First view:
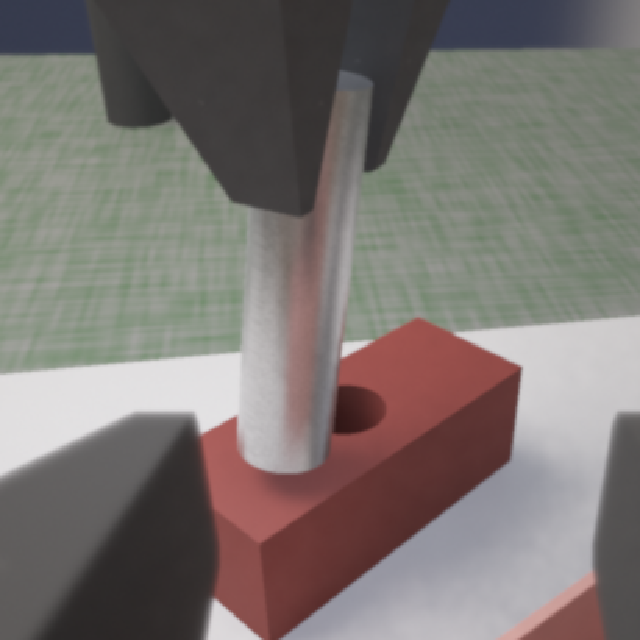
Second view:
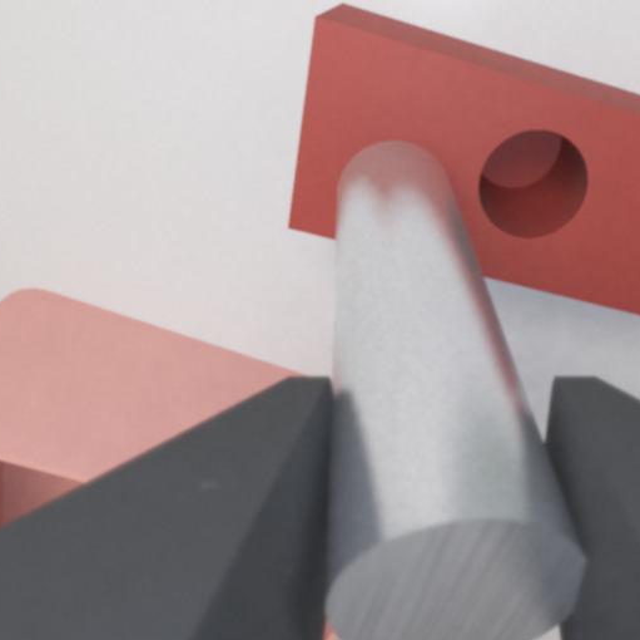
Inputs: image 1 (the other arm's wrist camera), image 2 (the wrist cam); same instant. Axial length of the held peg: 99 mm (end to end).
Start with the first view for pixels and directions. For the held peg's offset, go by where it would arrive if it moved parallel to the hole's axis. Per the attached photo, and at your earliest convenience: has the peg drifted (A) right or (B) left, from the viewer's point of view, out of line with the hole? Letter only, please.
B
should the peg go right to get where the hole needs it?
yes
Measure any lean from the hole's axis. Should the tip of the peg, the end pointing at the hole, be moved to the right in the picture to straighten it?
Yes
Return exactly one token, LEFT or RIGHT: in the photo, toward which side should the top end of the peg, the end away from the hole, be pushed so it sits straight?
LEFT
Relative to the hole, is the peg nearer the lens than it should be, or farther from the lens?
Nearer
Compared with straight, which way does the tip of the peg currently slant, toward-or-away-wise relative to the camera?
Toward the camera
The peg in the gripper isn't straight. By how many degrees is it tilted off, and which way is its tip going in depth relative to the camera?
4°, tip toward the camera
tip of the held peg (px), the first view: (284, 445)
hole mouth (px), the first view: (344, 408)
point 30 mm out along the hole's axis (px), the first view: (343, 326)
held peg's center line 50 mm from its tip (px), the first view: (297, 279)
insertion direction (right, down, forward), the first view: [-0.03, 0.82, 0.58]
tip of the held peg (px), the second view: (394, 198)
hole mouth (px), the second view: (533, 186)
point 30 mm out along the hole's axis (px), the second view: (552, 236)
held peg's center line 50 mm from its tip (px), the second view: (414, 322)
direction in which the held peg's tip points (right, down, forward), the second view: [-0.13, -0.61, 0.78]
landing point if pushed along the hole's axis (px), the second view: (397, 186)
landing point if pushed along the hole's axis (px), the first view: (285, 468)
